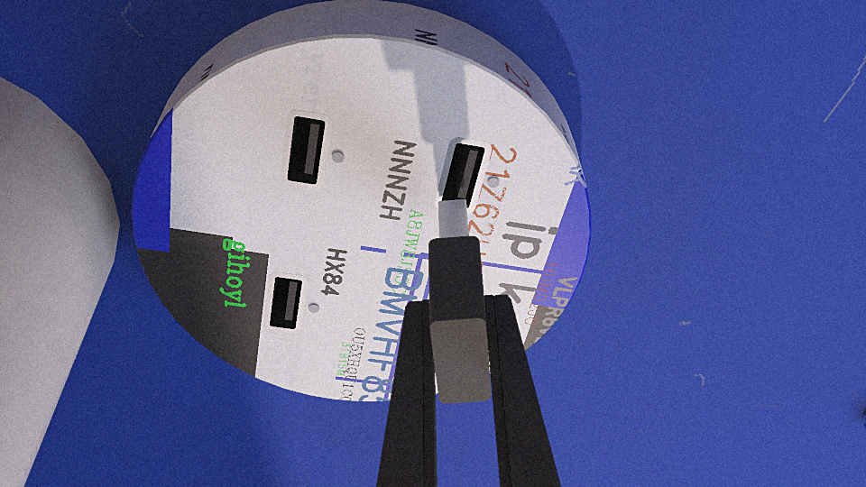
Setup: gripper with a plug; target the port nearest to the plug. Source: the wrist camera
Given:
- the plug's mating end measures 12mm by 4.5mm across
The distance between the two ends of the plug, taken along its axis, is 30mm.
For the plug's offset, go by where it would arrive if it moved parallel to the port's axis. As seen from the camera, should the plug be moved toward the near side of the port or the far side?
near

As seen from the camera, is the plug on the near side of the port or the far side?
far

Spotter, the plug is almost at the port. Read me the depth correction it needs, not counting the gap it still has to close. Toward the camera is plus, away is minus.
+5.3 mm

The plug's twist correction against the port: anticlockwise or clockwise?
The twist correction is clockwise.

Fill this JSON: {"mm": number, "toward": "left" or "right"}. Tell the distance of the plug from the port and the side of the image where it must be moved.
{"mm": 1.9, "toward": "right"}

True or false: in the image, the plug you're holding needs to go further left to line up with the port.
False

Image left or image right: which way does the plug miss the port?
Image left
